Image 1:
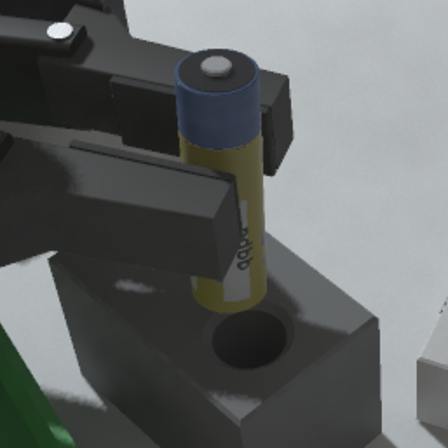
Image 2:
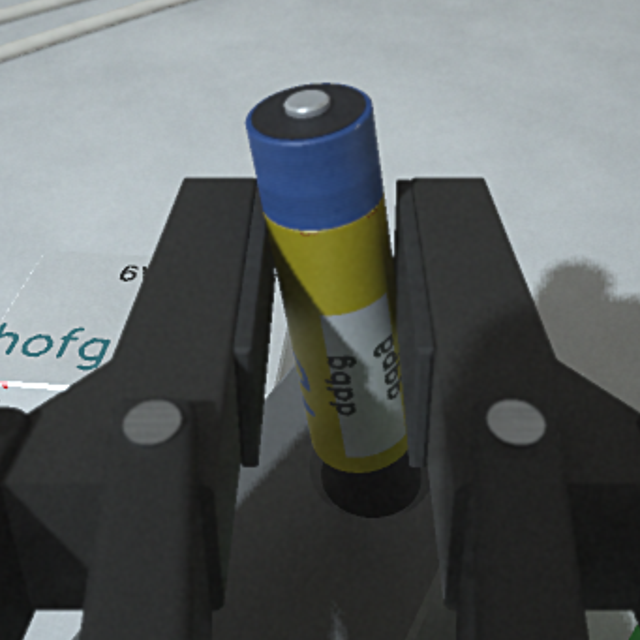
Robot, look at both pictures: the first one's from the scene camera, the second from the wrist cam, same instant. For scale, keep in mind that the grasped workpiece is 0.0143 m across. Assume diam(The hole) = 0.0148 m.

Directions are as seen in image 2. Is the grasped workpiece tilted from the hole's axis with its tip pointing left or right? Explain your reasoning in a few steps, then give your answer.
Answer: Tip at (363, 431)
50 mm back along its center line: (308, 109)
If it were straight, that would be at (370, 106)
The difference has a component of 61.9 px left
At about 9.04 px/mm, that's 61.9 / 9.04 = 6.8 mm
Its top leans asin(6.8 / 50) = 8° that way, so its tip points right
=> Right
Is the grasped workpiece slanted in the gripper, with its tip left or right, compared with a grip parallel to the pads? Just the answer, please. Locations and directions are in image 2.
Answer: Right
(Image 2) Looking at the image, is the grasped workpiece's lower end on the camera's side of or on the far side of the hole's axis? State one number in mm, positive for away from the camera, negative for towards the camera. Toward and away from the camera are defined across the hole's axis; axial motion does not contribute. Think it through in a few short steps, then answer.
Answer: Image 2: tip at (363, 431), hole at (371, 466)
Image 1: tip at (229, 289), hole at (248, 333)
Let g be the gap along the axis, d the offset away from image 2's camera, and s the offset to the right in image 2
s ≈ -1.3 mm
In image 2 it looks 4.4 mm out along the axis: 0.65 g + 0.76 d + 0.01 s = 4.4
In image 1 it looks 9.0 mm out along the axis: 0.62 g - 0.39 d - 0.68 s = 9.0
Solving: g = 10.9 mm, d = -3.5 mm
=> -3.5
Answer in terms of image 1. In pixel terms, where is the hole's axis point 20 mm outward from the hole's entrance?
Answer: (239, 267)
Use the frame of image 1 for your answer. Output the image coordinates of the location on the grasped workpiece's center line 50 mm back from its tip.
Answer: (216, 70)
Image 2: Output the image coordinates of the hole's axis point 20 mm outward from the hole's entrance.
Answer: (374, 362)
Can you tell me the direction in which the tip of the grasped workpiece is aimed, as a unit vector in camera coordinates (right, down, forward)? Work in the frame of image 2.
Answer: [0.14, 0.88, 0.46]
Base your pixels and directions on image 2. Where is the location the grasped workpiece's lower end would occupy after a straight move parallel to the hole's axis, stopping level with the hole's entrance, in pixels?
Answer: (362, 486)
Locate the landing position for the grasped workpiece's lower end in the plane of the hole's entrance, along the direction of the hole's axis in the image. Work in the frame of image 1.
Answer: (235, 324)
